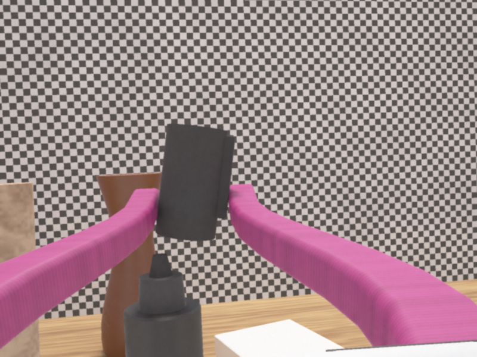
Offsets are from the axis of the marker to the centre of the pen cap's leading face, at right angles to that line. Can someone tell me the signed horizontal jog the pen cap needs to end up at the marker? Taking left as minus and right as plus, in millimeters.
-7 mm
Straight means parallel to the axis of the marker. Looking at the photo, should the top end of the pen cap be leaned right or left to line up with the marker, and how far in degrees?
Left, 9°
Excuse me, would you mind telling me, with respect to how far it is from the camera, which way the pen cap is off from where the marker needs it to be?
Too far from the camera
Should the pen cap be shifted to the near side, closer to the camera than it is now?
Yes
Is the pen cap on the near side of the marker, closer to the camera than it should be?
No
